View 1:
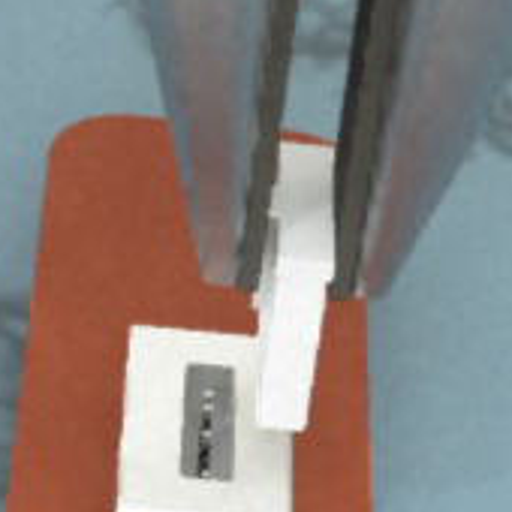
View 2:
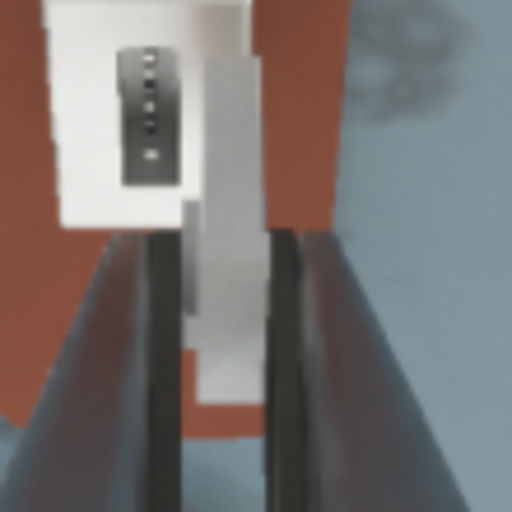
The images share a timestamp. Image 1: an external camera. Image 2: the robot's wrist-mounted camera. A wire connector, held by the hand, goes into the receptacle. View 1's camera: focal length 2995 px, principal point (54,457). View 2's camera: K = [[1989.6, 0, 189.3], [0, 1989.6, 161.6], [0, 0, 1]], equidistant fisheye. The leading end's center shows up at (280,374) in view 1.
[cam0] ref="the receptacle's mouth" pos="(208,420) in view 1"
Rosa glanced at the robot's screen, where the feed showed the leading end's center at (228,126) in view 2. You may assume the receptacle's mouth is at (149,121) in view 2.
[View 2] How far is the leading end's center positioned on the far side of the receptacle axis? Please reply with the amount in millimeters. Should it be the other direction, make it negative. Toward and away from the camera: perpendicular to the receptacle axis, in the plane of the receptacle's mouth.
-3.5
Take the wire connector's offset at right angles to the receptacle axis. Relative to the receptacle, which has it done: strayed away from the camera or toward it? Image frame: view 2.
toward
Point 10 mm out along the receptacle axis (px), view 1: (219,336)
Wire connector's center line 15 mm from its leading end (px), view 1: (299,245)
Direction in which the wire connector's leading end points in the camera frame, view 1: [-0.07, 0.77, 0.63]
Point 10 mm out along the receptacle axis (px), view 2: (148,217)
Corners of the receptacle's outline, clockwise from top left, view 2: (115,47), (180,47), (181,189), (121,189)
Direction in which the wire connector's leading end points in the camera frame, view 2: [0.00, -0.77, 0.64]
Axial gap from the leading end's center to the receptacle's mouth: 3.6 mm
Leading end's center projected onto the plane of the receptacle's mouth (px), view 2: (228,92)
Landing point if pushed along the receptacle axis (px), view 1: (276,404)
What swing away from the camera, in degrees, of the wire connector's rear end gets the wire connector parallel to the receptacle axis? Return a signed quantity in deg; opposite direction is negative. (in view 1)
0.0
